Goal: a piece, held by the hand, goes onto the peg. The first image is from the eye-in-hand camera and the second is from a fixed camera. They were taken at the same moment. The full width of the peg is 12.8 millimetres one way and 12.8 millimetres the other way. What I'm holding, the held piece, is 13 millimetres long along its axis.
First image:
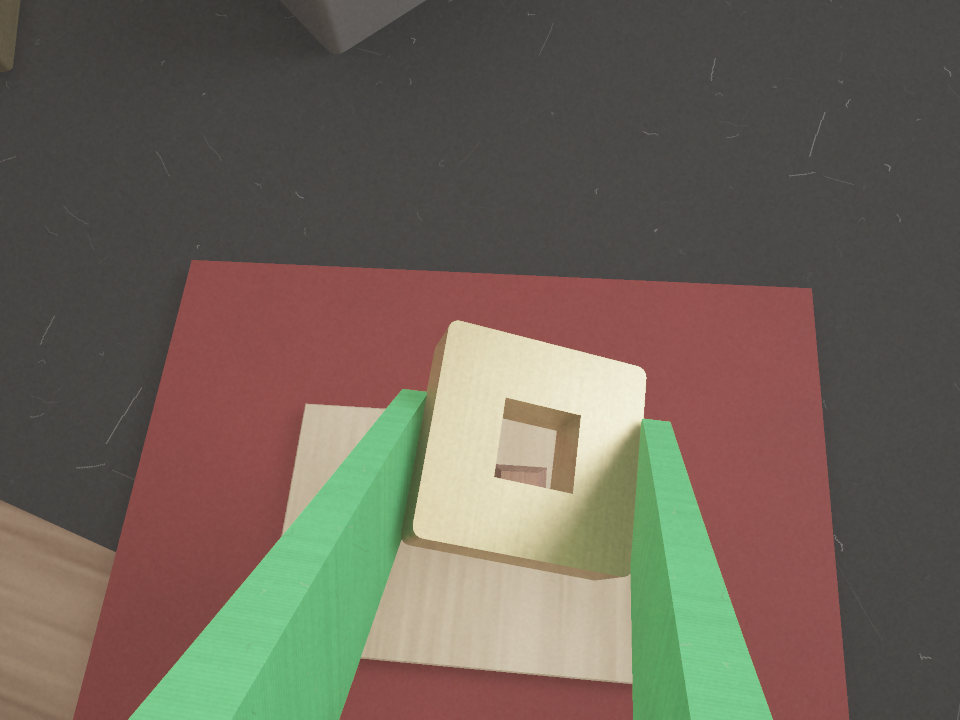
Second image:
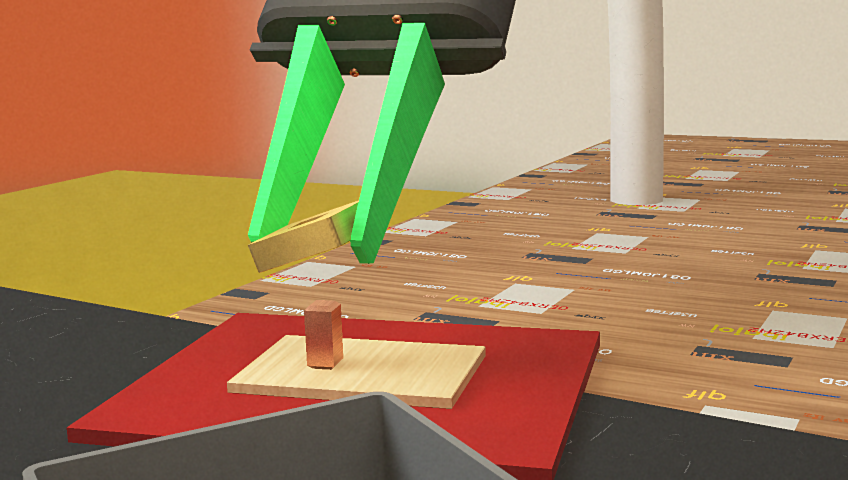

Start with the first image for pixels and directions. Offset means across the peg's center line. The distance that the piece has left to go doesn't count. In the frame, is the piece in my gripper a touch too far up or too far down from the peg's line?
up
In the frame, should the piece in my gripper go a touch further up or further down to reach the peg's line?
down
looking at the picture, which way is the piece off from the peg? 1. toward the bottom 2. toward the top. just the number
2
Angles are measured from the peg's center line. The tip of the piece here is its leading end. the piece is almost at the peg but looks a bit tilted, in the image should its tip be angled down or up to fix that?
its tip should be angled down.
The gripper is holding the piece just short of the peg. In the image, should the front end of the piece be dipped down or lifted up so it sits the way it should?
down
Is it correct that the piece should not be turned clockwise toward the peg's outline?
Yes
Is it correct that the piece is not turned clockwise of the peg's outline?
No
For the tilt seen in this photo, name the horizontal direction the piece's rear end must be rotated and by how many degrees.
Left, 19°
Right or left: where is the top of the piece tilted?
right
